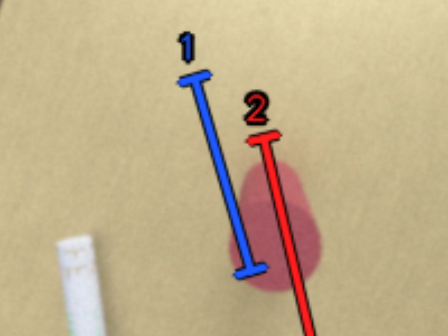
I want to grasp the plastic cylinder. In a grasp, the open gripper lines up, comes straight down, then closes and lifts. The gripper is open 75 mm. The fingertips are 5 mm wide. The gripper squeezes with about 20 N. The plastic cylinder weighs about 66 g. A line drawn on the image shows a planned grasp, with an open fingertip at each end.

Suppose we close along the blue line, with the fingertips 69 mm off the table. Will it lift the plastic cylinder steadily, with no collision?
No.
